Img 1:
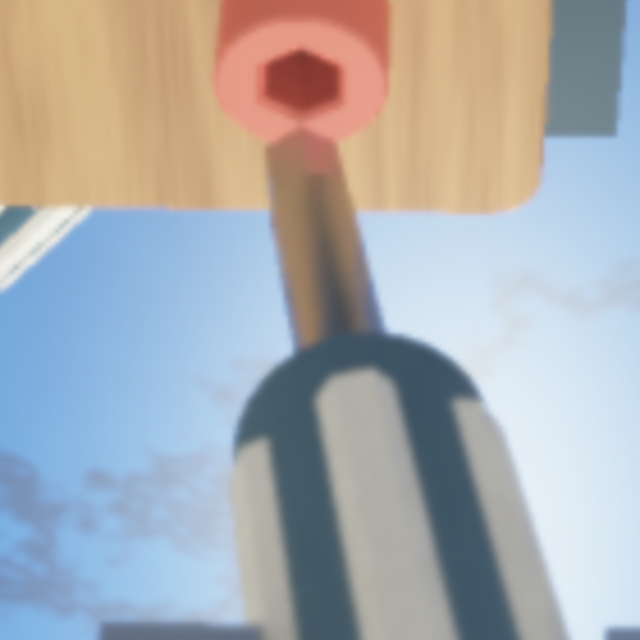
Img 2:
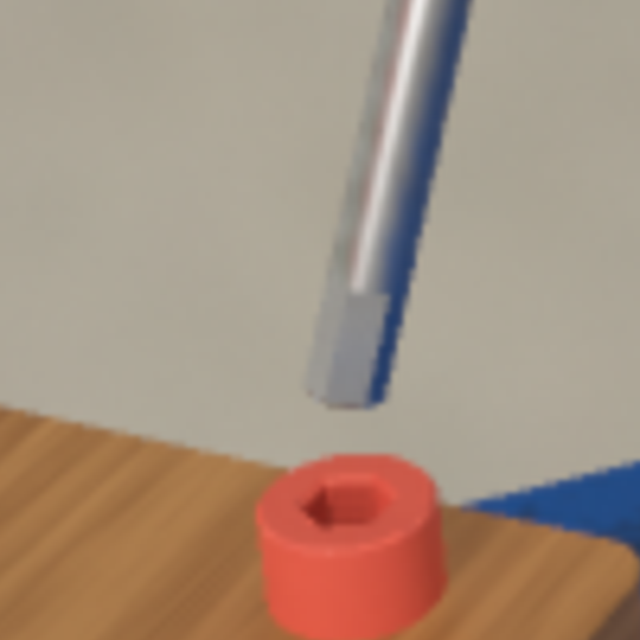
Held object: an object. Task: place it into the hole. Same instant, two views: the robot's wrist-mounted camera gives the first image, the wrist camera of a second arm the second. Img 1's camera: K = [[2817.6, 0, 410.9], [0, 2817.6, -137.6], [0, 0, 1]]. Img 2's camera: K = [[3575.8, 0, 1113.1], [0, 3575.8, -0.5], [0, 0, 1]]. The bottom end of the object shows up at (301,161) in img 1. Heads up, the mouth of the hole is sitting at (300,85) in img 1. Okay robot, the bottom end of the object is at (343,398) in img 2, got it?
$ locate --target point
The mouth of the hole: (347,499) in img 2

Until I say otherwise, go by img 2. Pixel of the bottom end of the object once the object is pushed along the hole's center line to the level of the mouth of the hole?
(354,497)
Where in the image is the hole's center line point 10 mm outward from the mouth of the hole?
(335,396)
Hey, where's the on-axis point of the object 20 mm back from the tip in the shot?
(393,164)
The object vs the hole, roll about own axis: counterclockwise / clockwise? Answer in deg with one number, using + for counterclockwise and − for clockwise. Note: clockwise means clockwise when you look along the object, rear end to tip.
1
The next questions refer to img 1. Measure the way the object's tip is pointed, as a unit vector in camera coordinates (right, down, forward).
[-0.12, -0.30, 0.95]
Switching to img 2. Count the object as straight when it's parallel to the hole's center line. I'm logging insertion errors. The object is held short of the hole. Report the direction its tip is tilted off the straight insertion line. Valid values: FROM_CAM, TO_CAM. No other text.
TO_CAM
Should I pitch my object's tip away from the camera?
Yes.
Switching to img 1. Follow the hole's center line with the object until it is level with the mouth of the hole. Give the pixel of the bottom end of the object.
(306,81)
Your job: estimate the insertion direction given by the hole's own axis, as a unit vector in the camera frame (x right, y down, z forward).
[0.01, -0.61, 0.79]
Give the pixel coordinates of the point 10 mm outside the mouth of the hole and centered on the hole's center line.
(295,168)
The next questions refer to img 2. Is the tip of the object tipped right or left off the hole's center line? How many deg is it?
17 degrees left
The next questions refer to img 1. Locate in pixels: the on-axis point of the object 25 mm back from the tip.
(330,298)
